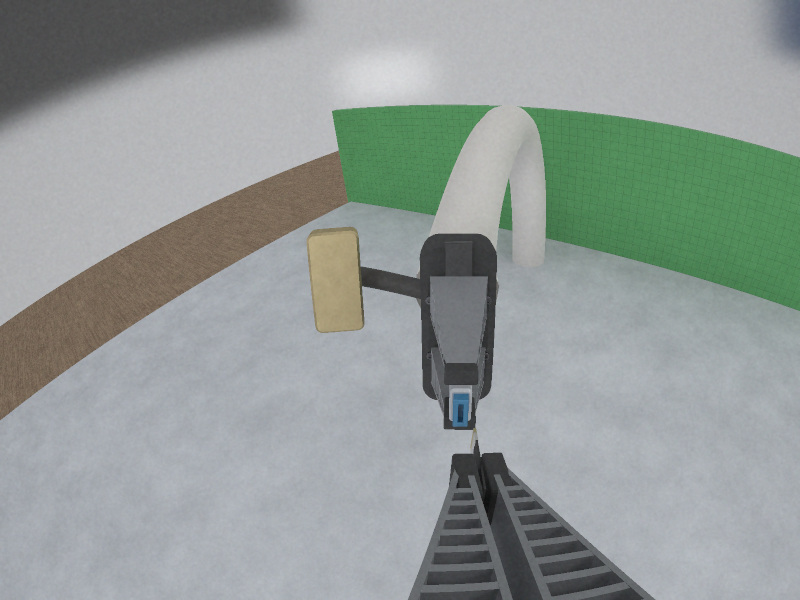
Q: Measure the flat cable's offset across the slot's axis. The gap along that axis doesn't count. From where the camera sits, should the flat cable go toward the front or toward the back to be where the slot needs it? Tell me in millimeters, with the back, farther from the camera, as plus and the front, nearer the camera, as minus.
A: -1.2 mm

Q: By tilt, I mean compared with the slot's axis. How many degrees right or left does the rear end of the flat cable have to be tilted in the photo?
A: 2° left.

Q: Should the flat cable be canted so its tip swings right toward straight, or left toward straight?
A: Right

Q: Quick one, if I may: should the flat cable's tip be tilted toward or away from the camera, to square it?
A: Toward

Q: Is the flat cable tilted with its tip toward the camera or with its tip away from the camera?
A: It's tilted 14° with its tip away from the camera.

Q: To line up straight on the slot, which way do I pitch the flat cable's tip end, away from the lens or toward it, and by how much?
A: Toward the lens, 14°

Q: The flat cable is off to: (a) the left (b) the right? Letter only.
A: b

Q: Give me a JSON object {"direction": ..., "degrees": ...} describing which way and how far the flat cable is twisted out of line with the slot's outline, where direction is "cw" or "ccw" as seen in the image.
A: {"direction": "cw", "degrees": 6}
